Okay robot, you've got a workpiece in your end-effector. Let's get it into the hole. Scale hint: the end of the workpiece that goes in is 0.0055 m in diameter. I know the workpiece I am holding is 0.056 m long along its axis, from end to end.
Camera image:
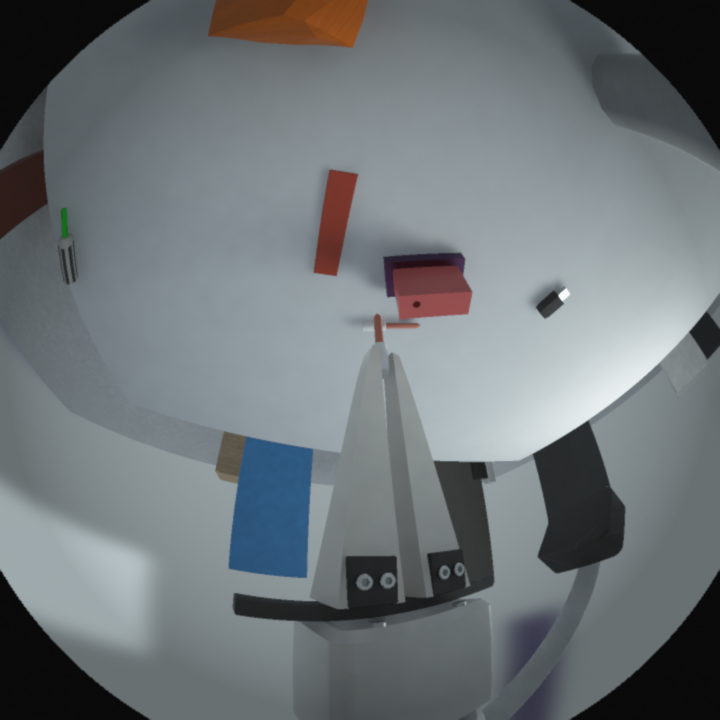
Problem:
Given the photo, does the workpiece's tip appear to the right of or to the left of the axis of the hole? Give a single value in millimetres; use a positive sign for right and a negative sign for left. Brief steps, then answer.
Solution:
Leading end at (377, 315), hole at (416, 304)
Gap along the axis ≈ 0.3 mm
Pushed straight in, it lands at (377, 314)
Its miss has a component of 40.7 px left
Scale that way ≈ 1.42 px/mm
Offset = 40.7 / 1.42 = 28.7 mm
So: -28.7

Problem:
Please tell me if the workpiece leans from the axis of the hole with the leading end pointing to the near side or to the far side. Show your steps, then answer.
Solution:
If it were straight, the workpiece would be seen about 40° from end-on
It's seen about 35° from end-on
Its tail end leans 40 - 35 = 5° to the near side, so its leading end points to the far side
So: far side

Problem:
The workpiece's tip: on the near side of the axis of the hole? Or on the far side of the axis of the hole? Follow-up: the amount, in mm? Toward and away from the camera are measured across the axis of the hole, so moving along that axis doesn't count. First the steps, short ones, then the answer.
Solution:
Leading end at (377, 315), hole at (416, 304)
Gap along the axis ≈ 0.3 mm
Pushed straight in, it lands at (377, 314)
Its miss has a component of 3.4 px to the far side
Scale that way ≈ 1.1 px/mm
Offset = 3.4 / 1.1 = 3.1 mm
So: 3.1 mm to the far side

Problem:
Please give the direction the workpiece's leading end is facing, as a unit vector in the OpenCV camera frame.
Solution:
[0.00, -0.71, 0.71]

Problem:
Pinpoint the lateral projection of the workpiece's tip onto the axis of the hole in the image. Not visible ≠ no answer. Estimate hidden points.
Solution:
(416, 304)
